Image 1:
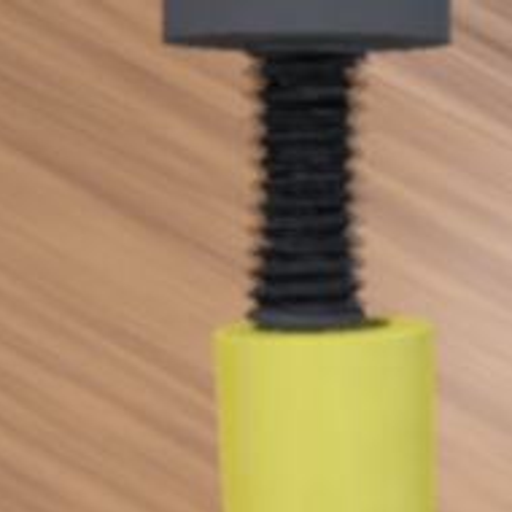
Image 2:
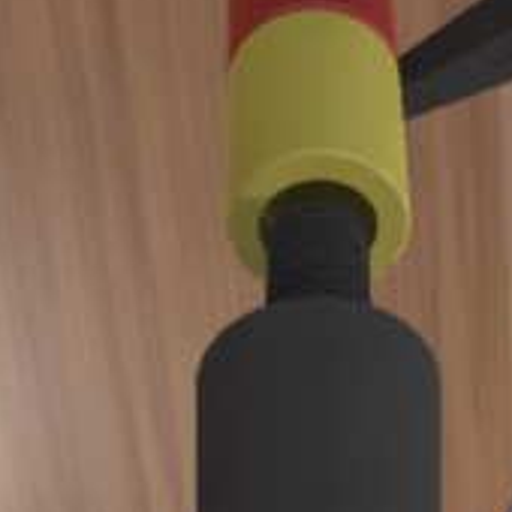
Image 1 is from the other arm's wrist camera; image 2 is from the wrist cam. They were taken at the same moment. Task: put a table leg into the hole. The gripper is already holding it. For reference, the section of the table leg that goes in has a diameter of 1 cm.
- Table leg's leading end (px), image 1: (305, 320)
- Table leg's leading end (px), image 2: (318, 242)
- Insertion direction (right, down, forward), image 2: [-0.02, -0.83, 0.56]
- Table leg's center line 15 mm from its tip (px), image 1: (306, 115)

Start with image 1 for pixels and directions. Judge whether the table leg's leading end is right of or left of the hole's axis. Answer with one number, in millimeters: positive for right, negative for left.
-1.3

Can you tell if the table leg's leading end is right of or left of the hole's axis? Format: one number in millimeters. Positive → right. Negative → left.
-1.3
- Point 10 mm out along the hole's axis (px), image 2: (321, 302)
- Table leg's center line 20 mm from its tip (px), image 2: (318, 391)
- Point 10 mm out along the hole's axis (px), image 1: (317, 190)
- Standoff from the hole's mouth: 0.3 mm

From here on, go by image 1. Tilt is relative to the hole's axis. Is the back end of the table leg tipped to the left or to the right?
right
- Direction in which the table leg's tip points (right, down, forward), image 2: [0.00, -0.81, 0.58]
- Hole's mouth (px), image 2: (318, 228)
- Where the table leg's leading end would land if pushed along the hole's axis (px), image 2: (318, 240)

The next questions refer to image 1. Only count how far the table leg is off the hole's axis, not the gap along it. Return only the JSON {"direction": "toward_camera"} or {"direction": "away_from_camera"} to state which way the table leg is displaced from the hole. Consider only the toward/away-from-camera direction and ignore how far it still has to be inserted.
{"direction": "away_from_camera"}

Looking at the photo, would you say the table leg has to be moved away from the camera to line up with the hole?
No

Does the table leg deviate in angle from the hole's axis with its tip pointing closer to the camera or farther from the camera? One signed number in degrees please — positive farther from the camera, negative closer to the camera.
0
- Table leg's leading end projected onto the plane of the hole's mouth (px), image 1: (306, 324)
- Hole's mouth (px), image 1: (322, 325)
